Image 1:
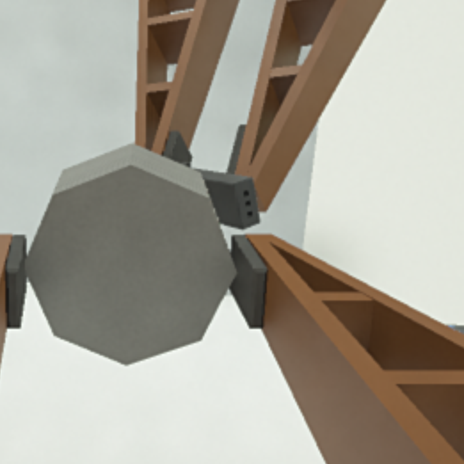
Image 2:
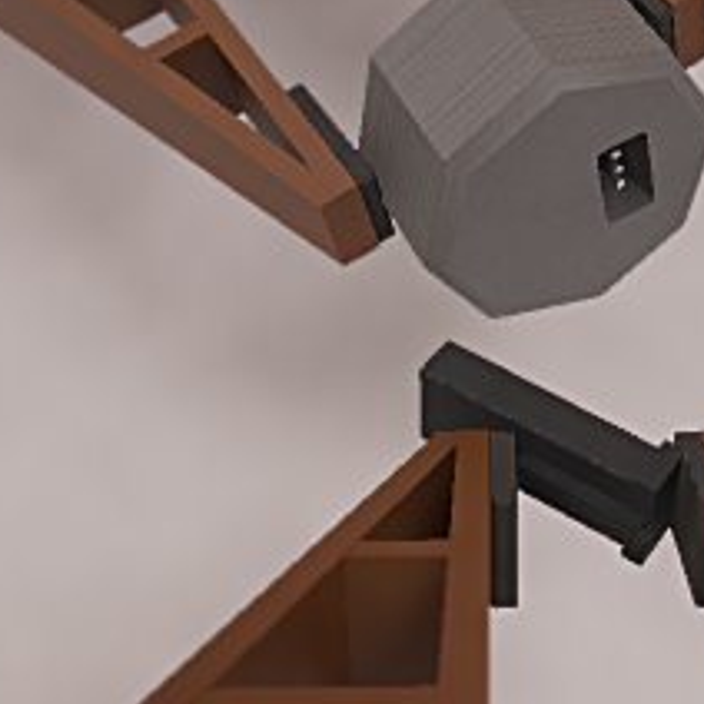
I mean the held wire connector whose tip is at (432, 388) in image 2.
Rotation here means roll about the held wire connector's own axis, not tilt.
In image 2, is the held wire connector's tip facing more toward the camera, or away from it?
away
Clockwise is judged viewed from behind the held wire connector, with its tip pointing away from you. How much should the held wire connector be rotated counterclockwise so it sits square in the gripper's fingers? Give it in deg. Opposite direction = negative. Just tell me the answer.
3
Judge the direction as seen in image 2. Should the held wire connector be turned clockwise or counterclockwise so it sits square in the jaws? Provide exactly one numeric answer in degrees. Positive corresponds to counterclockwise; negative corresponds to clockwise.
3
